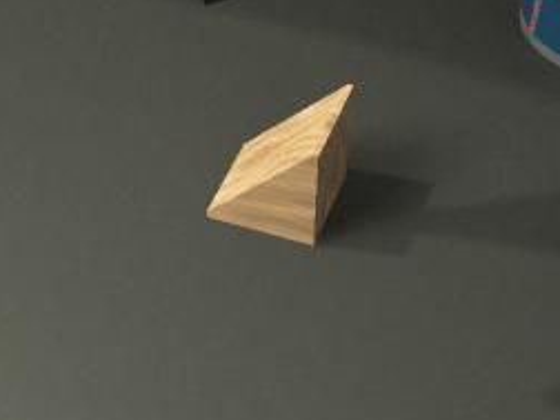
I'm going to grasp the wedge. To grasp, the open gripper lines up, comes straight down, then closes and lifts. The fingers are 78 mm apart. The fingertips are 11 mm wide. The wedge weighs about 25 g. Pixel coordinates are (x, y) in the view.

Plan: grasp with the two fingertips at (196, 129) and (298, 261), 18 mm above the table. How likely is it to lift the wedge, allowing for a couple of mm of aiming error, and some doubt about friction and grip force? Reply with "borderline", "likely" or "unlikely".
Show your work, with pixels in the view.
Way in: clear.
The fingers overlap it by 8 mm from their tips.
They meet a corner or a slope.
That's too steep for friction to hold.
Answer: unlikely
